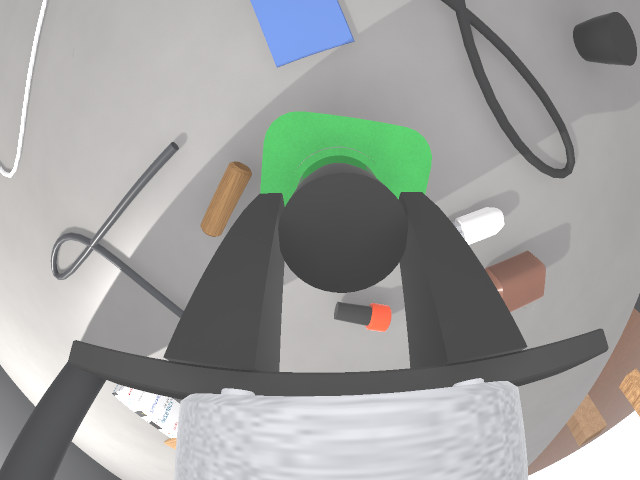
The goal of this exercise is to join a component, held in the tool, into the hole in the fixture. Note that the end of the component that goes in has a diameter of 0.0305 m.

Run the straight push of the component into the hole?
Yes. It's lined up and straight, so slide it straight in.
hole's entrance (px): [338, 198]
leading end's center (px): [338, 198]
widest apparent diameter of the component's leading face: 73 px
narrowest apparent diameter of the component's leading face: 69 px
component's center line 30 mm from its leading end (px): [342, 231]
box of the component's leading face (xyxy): [301, 162, 374, 232]
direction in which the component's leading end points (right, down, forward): [0.00, -0.41, 0.91]
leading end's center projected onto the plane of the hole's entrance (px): [338, 197]
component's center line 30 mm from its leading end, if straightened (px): [342, 231]
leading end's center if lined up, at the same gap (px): [338, 199]
